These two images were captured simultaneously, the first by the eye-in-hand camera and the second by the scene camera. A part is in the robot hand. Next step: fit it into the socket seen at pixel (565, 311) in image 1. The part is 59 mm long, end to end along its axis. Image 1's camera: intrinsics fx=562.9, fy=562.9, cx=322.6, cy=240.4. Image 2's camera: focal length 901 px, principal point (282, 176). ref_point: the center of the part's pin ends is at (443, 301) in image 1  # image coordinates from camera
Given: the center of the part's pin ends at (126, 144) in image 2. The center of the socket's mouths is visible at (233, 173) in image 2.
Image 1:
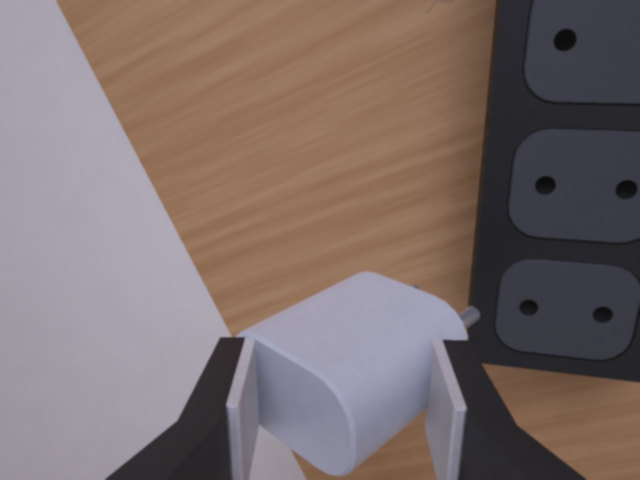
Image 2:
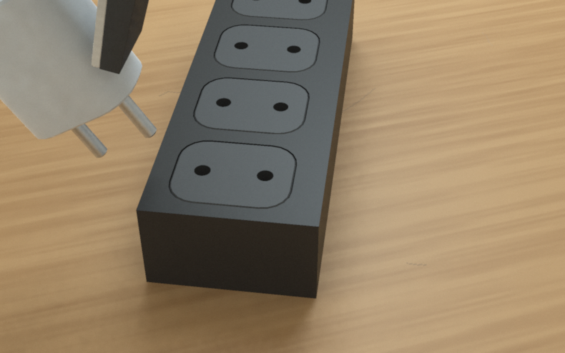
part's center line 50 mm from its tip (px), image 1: (314, 383)
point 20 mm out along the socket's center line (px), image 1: (577, 349)
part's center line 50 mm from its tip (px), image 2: (15, 15)
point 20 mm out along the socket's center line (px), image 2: (231, 119)
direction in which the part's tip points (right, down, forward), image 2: [0.51, 0.68, 0.53]
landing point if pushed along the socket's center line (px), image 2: (128, 159)
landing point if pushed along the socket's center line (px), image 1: (443, 292)
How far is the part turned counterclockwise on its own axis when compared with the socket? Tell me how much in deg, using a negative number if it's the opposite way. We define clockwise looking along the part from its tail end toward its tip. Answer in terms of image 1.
-1
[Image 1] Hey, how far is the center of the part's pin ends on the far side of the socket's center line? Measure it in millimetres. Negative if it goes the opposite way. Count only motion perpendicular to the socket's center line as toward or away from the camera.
-8.9
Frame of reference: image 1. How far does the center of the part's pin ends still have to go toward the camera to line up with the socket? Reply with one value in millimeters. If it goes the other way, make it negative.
-8.9
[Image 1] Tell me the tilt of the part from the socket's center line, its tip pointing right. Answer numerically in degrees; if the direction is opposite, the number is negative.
30
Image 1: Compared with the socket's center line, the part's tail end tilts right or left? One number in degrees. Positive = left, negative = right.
30
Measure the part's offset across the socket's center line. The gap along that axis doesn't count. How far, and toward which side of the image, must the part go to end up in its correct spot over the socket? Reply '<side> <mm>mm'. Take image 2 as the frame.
right 30.9mm
